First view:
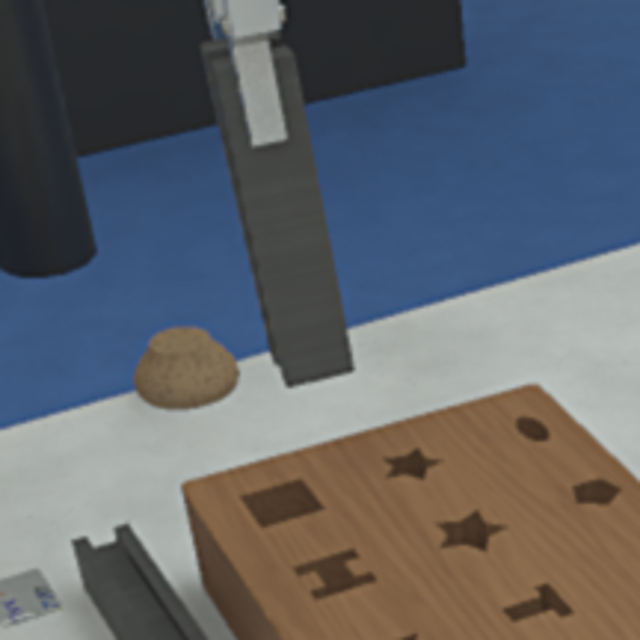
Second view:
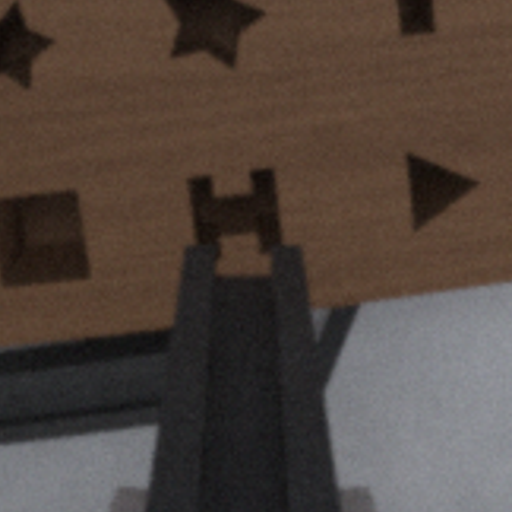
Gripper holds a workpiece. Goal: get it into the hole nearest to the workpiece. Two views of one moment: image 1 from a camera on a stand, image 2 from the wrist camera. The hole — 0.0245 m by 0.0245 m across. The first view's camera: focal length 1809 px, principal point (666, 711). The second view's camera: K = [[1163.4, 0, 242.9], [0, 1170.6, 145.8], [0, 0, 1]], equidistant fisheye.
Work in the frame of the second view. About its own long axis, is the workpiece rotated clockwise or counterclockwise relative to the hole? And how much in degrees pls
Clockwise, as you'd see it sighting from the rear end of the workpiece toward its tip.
Clockwise, 7°

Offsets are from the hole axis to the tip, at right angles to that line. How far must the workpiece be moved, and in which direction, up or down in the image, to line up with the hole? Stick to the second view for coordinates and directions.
4 mm down

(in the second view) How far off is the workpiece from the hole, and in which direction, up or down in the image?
4 mm up

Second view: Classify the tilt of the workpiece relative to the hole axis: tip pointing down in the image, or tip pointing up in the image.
Up

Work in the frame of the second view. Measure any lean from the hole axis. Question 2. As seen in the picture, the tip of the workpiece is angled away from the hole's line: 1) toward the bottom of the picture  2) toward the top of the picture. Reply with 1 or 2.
2
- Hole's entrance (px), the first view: (334, 573)
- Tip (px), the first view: (313, 367)
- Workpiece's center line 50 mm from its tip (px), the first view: (284, 229)
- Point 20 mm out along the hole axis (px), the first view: (327, 528)
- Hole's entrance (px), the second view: (235, 215)
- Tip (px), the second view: (243, 297)
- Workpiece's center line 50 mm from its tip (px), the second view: (243, 403)
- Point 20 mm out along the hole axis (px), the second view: (236, 233)
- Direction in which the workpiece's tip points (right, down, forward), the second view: [0.00, -0.23, 0.97]
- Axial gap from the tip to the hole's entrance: 85 mm
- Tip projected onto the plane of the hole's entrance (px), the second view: (237, 202)
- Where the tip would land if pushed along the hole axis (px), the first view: (344, 572)
